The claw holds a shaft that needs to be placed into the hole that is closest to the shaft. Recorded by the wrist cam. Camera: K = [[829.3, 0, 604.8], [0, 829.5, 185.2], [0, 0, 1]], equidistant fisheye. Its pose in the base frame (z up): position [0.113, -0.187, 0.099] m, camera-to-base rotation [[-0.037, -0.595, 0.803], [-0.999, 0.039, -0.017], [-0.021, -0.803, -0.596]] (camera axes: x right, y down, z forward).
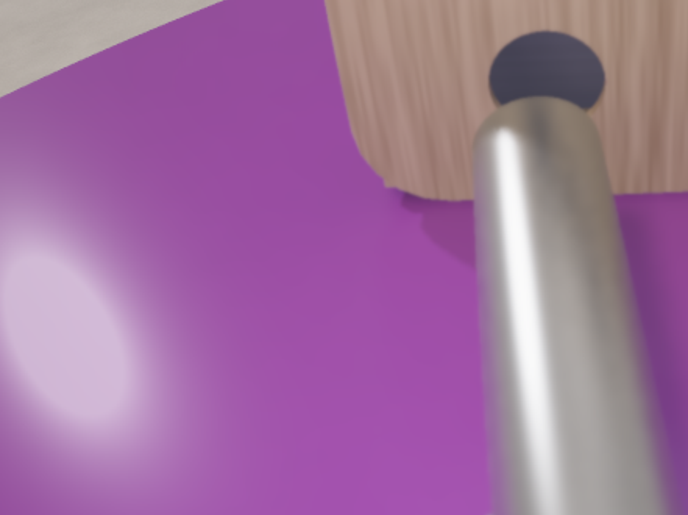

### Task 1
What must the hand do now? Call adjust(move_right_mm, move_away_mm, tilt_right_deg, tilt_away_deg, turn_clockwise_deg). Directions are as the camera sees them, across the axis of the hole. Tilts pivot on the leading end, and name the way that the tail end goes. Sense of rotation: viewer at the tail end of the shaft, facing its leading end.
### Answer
adjust(1.2, -1.5, -7, -5, 0)
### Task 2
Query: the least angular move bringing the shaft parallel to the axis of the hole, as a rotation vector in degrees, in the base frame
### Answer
[0, 6, -6]
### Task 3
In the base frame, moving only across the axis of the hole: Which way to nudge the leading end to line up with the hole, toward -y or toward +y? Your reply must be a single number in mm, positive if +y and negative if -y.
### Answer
-1.3
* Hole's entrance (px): (546, 83)
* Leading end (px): (536, 149)
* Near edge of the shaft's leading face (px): (539, 96)
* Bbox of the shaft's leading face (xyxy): [472, 96, 599, 196]
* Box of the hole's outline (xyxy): [488, 30, 605, 132]
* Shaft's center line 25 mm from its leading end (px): (551, 263)
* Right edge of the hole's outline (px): (605, 86)
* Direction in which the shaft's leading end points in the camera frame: [-0.14, -0.66, 0.73]
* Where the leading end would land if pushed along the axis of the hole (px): (540, 90)
